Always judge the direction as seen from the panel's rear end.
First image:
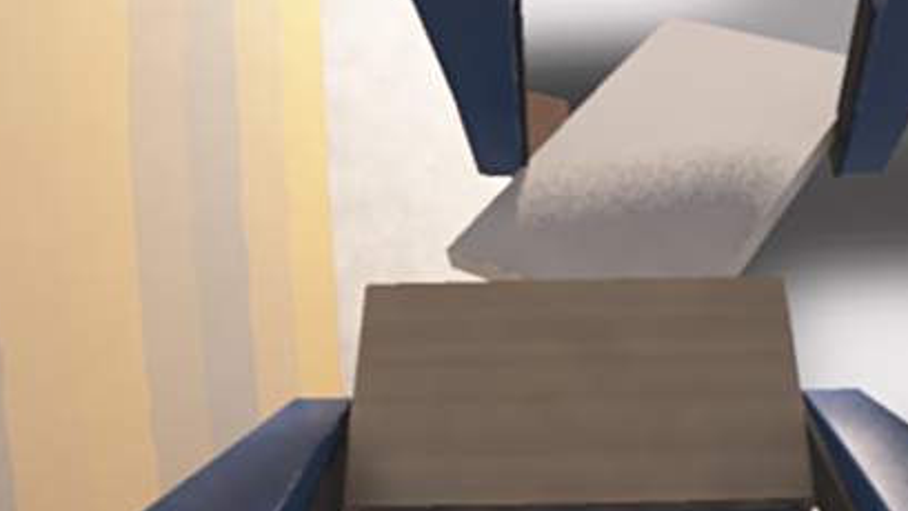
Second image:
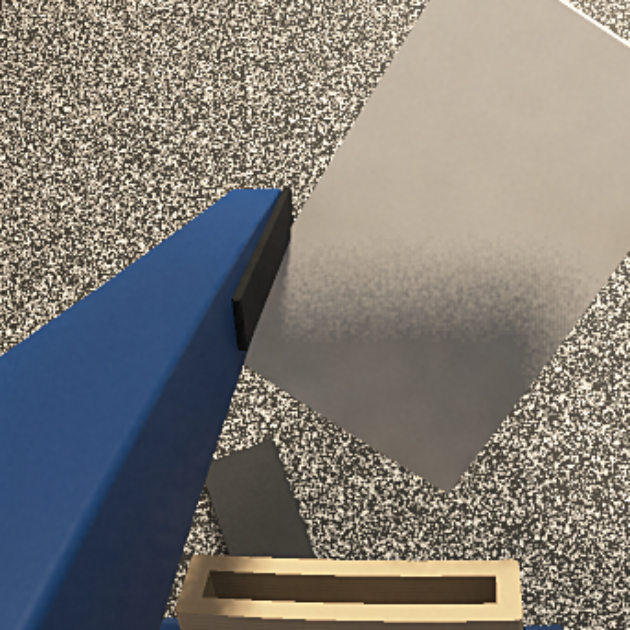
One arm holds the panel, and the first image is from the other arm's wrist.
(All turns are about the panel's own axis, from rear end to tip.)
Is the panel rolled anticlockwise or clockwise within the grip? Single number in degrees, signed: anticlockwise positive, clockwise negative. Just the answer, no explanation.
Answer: -9.1
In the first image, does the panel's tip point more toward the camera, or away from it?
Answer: toward
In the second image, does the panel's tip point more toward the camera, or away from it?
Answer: away
